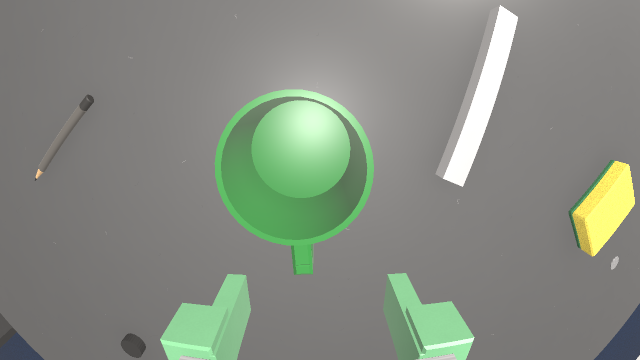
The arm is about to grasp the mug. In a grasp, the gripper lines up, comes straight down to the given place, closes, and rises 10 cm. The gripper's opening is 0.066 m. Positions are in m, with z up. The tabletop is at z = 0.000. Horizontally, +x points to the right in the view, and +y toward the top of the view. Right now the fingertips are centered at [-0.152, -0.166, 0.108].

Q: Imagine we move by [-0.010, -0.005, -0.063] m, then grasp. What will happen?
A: It's held firmly, and lifts cleanly.
